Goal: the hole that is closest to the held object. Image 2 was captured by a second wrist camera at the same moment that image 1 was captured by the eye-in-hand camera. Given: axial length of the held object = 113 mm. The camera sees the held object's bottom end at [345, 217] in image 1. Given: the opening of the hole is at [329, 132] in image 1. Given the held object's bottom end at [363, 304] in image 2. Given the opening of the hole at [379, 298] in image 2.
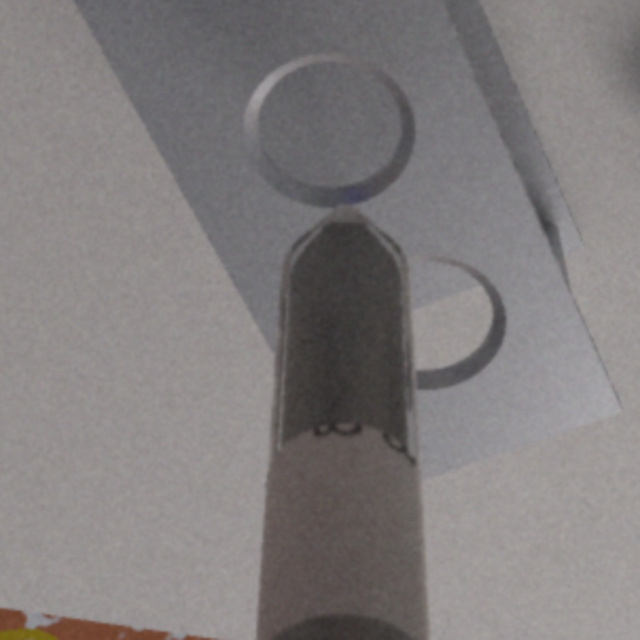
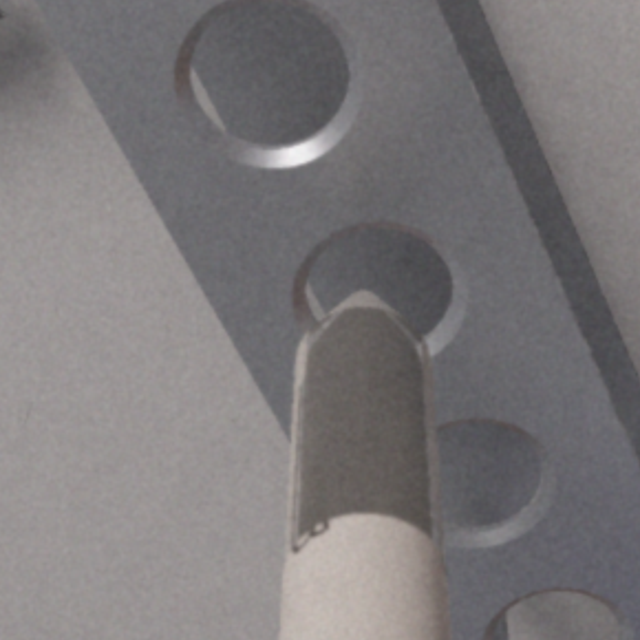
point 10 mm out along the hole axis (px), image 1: [328, 165]
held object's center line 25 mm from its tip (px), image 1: [345, 321]
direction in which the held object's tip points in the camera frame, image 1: [0.00, -0.54, 0.84]
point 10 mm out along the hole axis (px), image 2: [380, 338]
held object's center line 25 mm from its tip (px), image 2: [363, 411]
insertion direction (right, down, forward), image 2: [0.00, -0.56, 0.83]
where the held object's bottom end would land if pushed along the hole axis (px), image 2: [362, 256]
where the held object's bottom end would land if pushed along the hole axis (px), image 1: [346, 174]
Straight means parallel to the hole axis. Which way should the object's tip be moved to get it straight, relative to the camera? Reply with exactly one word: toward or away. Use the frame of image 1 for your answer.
away
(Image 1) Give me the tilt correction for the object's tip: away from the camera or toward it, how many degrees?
Away from the camera, 2°
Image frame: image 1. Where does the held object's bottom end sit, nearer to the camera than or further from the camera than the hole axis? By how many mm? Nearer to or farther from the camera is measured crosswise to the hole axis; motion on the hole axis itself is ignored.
6.6 mm further
